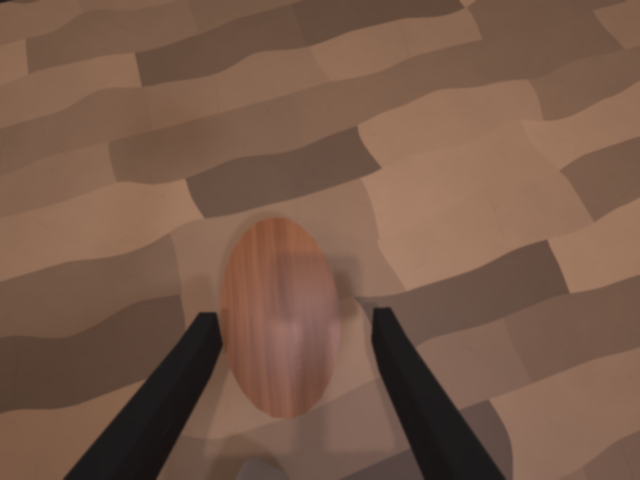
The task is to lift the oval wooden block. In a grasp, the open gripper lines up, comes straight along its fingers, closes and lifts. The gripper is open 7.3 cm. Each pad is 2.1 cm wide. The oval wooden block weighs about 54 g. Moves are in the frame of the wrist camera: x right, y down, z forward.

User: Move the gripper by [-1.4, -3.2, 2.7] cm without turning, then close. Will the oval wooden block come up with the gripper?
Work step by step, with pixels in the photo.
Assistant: Open fingertips: [212, 259] and [339, 256]
Their height above the table: 1.5 cm
Way in: clear.
The fingers overlap it by 1.1 cm from their tips.
Width at the pads: 6.1 cm
Once gripped, the pads press on it about 10° from head-on.
Weight: about 54 g
Center of mass: [281, 309]
The pads can hold that.
Answer: Yes.

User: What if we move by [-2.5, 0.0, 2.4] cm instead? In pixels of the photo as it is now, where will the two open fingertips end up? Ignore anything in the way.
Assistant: [190, 316] and [319, 312]
